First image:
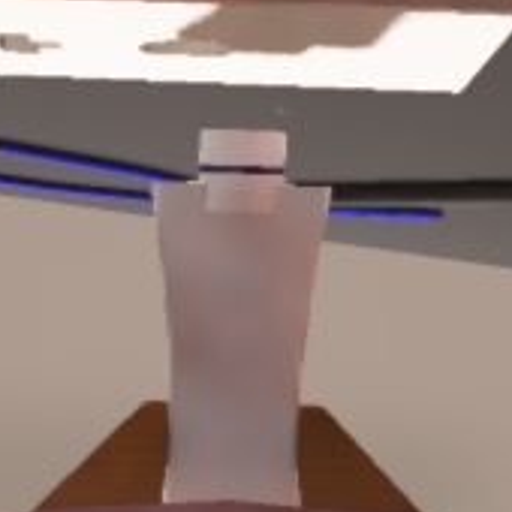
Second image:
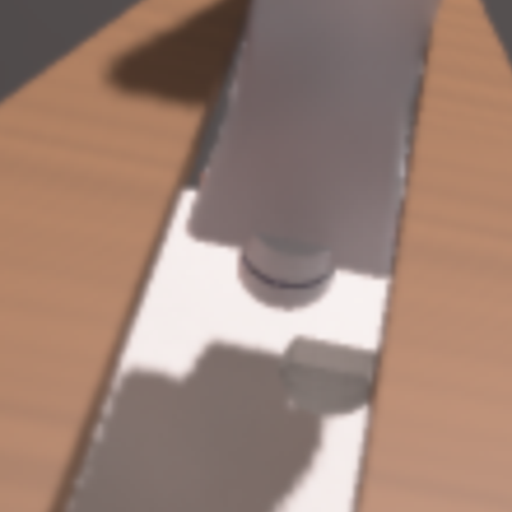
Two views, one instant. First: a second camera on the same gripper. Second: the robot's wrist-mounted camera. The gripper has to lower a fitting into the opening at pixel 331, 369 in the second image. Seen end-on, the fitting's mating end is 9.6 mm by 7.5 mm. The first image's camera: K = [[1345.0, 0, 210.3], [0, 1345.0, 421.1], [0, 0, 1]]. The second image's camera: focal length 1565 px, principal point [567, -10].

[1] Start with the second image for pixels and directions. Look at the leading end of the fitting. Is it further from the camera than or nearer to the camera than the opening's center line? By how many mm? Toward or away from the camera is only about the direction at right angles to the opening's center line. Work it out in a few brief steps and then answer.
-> The second image: tip at [285, 272], opening at [331, 369]
The first image: tip at [243, 131], opening at [184, 50]
Let g be the gap along the axis, d the offset away from the second image's camera, and s the offset to the right in the second image
s ≈ -6.8 mm
In the second image it looks 7.6 mm out along the axis: 0.47 g + 0.88 d + 0.04 s = 7.6
In the first image it looks 8.4 mm out along the axis: 0.98 g + 0.21 d = 8.4
Solving: g = 7.5 mm, d = 4.9 mm
Answer: 4.9 mm further
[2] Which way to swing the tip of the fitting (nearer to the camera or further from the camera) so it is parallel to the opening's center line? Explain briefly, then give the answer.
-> If it were straight, the fitting would be seen about 31° from end-on
It's seen about 38° from end-on
Its rear end leans 38 - 31 = 7° further from the camera, so its tip points nearer to the camera
Answer: further
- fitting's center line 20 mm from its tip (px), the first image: [237, 311]
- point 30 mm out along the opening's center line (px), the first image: [172, 331]
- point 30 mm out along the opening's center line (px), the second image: [380, 207]
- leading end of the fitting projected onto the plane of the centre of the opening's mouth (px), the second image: [276, 309]
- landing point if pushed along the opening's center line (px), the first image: [246, 63]
